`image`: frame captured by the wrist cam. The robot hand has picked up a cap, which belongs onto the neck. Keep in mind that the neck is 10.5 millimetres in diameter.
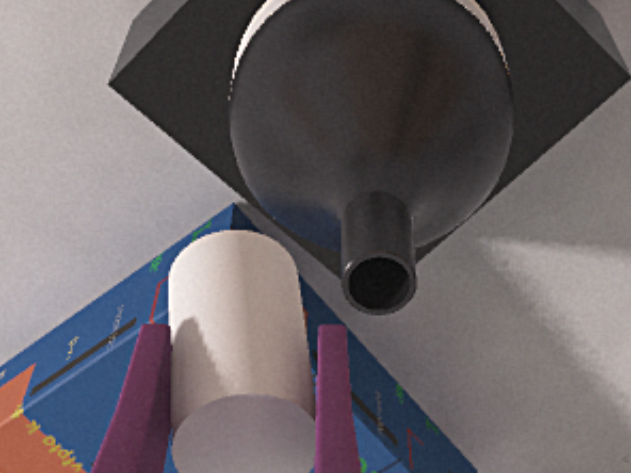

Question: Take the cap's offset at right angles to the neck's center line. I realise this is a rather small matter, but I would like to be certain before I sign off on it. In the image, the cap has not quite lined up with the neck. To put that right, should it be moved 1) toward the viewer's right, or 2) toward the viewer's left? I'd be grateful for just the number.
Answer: 1
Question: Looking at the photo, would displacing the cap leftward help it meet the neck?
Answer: No
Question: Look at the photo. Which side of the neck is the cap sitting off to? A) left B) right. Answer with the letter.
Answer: A
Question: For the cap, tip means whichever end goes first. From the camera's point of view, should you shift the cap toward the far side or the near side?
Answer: The far side
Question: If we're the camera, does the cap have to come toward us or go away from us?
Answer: away from us
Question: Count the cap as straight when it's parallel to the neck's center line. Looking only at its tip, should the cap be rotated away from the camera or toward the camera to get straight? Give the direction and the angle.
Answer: Away from the camera, 7°
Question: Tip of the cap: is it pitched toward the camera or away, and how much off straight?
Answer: Toward, 7°
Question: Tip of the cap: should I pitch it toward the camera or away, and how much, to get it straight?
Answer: Away, 7°
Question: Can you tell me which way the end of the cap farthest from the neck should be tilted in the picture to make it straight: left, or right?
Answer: Left
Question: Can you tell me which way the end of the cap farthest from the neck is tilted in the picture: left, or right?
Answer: Right
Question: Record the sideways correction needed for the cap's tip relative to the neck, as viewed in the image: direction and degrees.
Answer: Right, 7°
